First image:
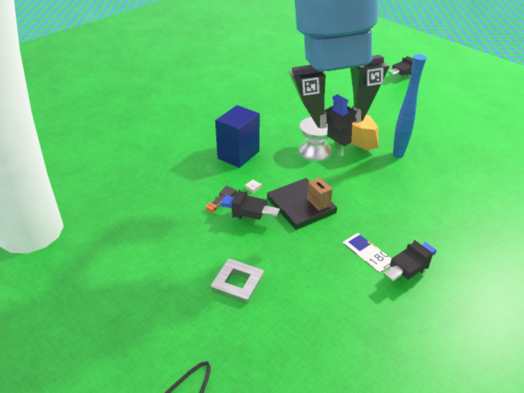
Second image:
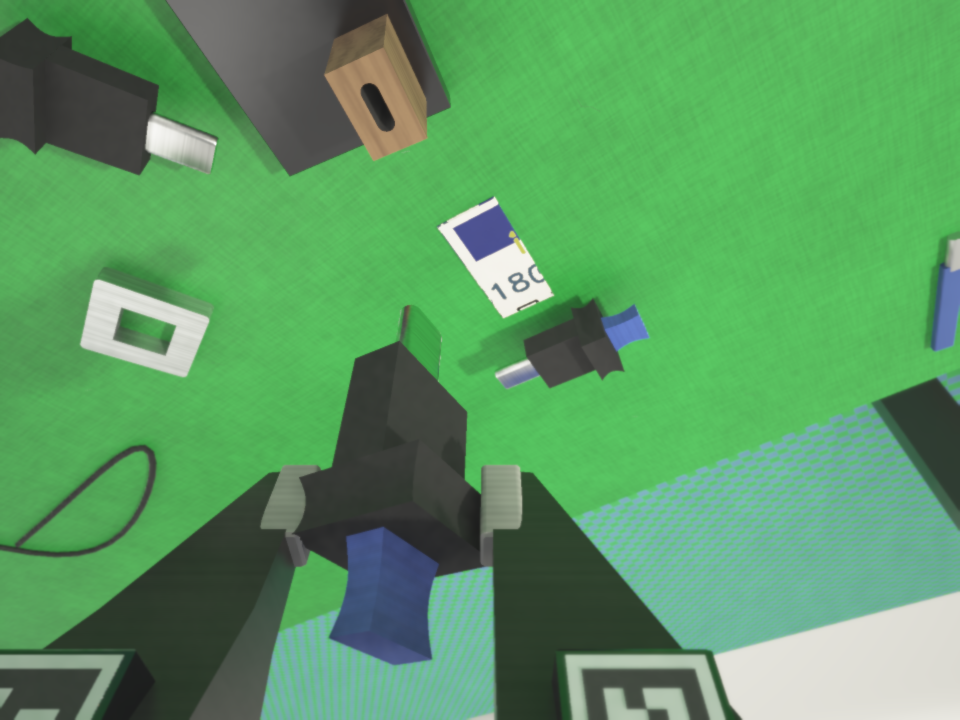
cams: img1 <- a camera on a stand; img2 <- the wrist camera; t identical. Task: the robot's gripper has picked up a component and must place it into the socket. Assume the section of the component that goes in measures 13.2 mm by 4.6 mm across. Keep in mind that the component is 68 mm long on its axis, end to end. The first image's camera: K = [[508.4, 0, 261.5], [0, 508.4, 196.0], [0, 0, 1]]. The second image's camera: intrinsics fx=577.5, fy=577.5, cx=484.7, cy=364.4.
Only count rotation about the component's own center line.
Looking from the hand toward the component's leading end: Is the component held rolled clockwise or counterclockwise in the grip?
counterclockwise
